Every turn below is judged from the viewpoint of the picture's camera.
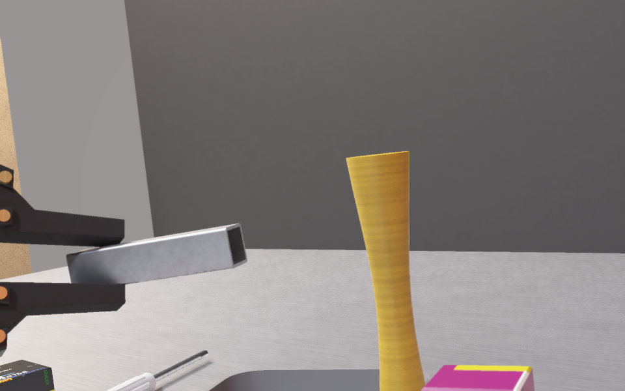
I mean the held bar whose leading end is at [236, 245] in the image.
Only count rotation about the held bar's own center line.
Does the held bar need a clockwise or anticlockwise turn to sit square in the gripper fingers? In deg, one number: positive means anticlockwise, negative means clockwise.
-22
